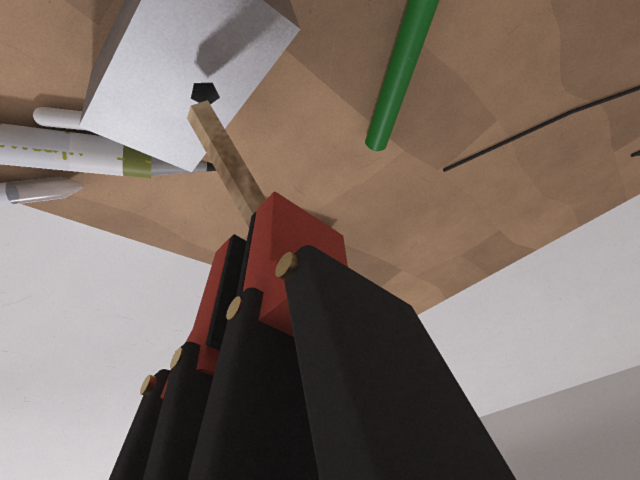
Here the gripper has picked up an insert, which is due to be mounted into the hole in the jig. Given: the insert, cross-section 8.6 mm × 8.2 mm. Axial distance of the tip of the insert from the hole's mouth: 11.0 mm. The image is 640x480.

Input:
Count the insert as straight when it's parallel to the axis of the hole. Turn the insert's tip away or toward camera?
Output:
away
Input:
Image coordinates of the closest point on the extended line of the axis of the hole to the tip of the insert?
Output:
[206, 114]
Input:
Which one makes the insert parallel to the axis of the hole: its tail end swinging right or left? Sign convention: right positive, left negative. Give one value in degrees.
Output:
-22
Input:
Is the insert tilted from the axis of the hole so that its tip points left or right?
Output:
Left
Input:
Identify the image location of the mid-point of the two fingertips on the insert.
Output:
[278, 244]
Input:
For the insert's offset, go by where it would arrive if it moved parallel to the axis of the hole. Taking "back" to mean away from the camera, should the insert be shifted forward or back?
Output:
back
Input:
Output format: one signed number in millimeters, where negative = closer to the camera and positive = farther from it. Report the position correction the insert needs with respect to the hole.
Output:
1.3
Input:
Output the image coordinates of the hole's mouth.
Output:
[204, 93]
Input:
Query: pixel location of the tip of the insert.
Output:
[200, 111]
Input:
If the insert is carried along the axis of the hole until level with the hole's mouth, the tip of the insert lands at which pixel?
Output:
[199, 90]
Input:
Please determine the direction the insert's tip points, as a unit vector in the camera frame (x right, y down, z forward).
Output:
[-0.51, -0.83, 0.25]
